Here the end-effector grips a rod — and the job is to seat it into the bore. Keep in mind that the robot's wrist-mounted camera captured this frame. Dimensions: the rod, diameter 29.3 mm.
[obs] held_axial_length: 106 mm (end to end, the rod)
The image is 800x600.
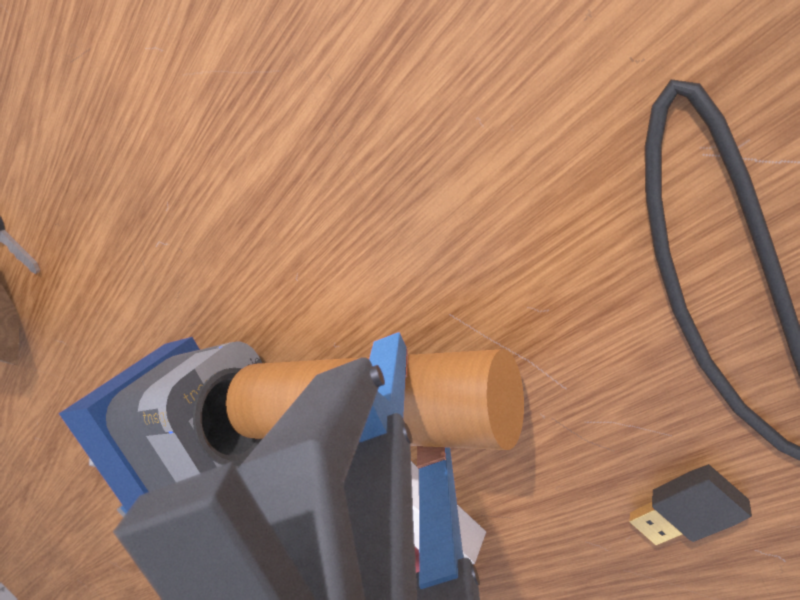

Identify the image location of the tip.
[256, 400]
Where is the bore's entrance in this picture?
[237, 415]
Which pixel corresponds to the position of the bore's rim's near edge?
[204, 420]
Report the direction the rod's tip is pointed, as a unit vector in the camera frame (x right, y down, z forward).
[-0.84, 0.10, 0.53]
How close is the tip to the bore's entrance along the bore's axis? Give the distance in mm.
2 mm
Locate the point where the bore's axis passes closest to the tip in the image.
[241, 415]
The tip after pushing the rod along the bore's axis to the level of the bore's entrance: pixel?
[252, 401]
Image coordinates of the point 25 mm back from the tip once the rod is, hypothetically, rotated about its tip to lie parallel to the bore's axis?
[301, 393]
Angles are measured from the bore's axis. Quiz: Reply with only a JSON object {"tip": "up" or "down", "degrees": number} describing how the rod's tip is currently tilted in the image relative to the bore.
{"tip": "up", "degrees": 5}
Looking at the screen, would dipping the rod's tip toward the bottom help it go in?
Yes
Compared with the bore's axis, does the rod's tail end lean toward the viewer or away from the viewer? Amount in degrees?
1 degree away
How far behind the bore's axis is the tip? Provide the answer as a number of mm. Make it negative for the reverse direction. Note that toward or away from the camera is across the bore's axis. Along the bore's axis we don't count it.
8
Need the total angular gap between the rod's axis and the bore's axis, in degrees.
6
